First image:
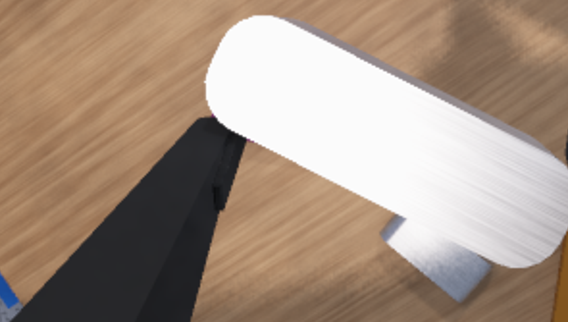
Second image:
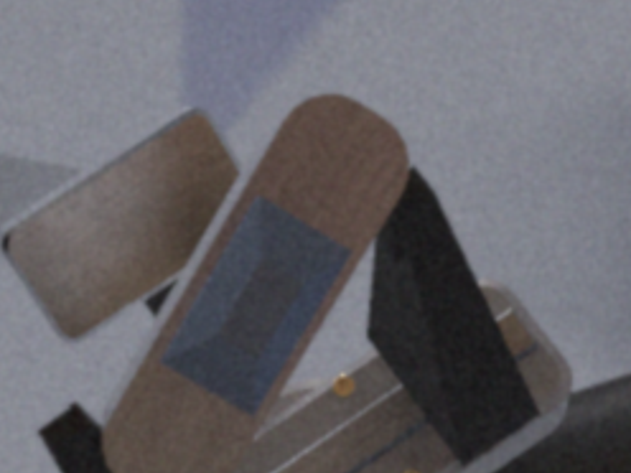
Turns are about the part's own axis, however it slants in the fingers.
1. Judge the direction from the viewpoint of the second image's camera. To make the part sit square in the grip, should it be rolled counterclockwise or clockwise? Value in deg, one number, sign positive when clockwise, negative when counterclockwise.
24.6

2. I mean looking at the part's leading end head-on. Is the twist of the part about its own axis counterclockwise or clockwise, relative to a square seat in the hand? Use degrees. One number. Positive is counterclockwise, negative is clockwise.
24.6

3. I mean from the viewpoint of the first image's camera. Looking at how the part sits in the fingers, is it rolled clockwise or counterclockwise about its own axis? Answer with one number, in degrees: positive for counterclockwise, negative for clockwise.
-24.6

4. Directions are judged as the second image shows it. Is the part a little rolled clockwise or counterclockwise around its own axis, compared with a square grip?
Counterclockwise

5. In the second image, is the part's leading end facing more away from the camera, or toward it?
Toward
